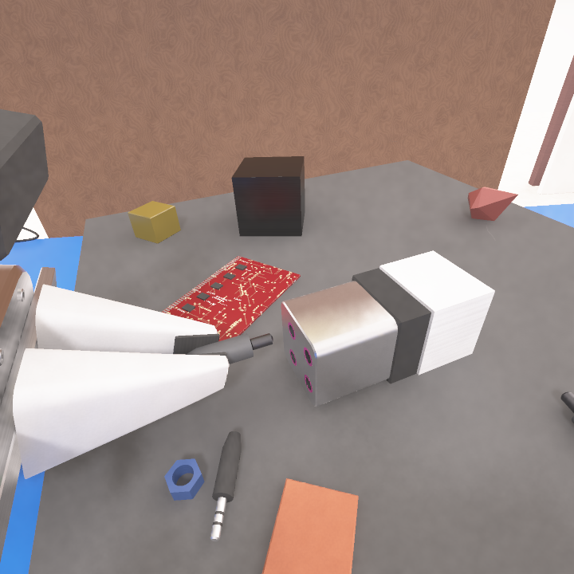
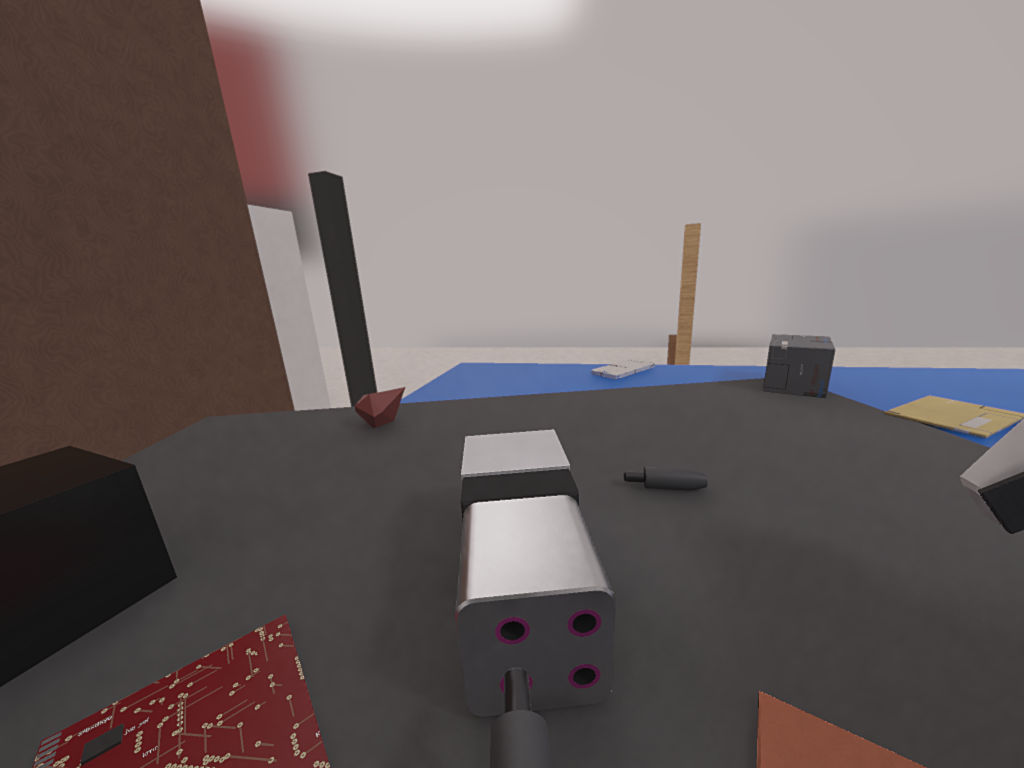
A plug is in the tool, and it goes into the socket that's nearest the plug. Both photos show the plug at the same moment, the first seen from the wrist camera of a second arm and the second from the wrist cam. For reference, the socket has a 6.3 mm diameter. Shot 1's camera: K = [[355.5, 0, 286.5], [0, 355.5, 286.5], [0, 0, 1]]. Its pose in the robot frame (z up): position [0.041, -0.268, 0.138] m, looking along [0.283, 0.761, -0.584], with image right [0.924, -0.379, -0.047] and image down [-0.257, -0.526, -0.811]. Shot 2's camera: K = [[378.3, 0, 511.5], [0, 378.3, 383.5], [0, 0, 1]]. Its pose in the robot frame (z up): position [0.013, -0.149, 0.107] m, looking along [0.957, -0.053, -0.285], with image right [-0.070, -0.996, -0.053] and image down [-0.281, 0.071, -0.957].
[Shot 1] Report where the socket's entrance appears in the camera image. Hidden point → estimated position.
(291, 331)
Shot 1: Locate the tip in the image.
(272, 338)
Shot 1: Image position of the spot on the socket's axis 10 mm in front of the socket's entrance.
(272, 337)
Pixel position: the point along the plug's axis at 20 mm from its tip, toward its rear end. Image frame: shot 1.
(231, 350)
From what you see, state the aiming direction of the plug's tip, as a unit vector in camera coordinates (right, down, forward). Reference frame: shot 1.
[0.93, -0.25, 0.26]
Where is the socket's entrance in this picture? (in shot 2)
(512, 630)
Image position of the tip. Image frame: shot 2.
(515, 673)
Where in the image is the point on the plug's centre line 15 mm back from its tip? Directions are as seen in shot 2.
(520, 755)
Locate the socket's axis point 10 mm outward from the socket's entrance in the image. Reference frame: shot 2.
(515, 670)
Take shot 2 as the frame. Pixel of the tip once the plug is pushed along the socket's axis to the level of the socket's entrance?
(512, 632)
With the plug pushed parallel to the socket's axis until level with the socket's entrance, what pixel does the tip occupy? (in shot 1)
(291, 332)
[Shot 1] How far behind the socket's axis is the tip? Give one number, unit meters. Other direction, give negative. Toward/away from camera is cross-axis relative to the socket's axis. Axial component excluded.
0.000
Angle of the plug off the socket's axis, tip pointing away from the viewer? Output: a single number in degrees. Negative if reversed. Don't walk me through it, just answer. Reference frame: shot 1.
-1
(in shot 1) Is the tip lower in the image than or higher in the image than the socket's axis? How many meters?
0.000 m
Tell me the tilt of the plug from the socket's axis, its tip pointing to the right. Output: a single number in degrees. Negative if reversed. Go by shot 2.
1
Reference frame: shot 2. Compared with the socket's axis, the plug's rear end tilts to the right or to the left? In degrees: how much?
Left, 1 degree
